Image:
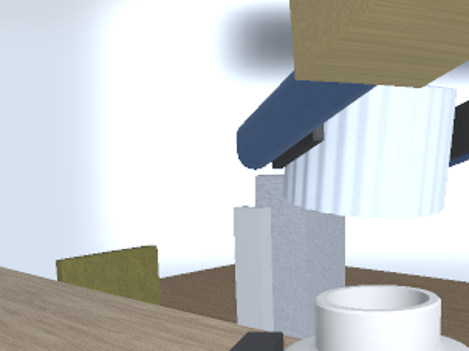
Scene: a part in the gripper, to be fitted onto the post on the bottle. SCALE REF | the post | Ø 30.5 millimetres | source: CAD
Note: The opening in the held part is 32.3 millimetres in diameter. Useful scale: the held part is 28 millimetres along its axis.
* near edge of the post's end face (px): (378, 311)
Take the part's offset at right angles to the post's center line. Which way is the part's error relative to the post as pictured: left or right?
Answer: Left
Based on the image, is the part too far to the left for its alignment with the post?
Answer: Yes
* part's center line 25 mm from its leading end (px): (372, 93)
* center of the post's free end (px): (377, 297)
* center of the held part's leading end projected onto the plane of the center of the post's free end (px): (364, 296)
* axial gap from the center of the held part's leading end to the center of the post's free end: 23.3 mm
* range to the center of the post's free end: 15.1 cm
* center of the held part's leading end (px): (363, 199)
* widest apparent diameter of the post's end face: 122 px
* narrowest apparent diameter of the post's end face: 27 px
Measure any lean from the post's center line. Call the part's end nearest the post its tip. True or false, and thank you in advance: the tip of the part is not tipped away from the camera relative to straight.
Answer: False
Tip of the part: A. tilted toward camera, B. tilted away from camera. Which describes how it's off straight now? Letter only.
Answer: B
